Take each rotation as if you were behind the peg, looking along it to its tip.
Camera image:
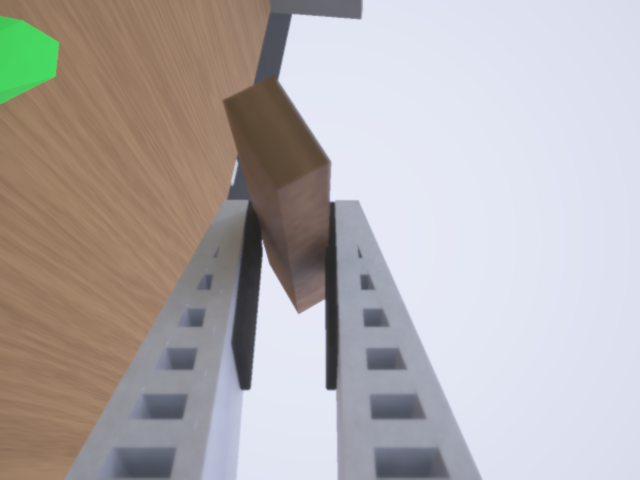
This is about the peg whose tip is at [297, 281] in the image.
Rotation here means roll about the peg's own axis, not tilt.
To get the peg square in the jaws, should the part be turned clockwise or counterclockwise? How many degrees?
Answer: 30 degrees clockwise
